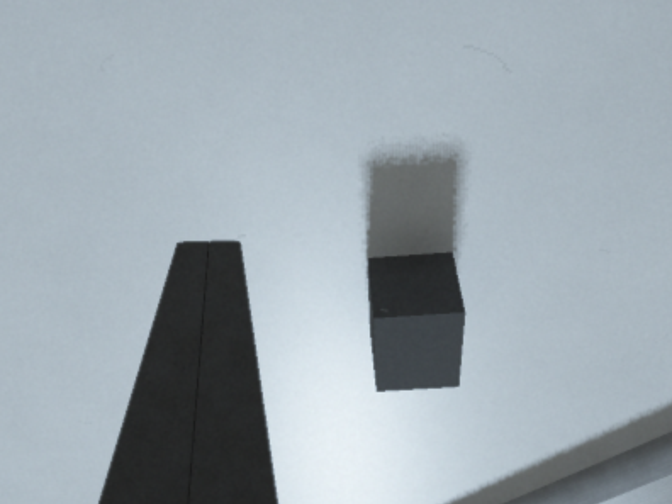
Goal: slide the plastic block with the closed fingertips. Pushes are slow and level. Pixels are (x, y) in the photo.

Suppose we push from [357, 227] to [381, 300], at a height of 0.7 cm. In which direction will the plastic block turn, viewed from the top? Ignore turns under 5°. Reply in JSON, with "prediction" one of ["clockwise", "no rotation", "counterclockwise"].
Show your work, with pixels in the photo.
In the photo, it goes mostly down.
The center of mass is at [413, 323]. Projected to the push's height, it's at [412, 316].
The push's line passes left of the center of mass.
Pushing down, left of the center of mass, turns it counterclockwise.
Answer: {"prediction": "counterclockwise"}
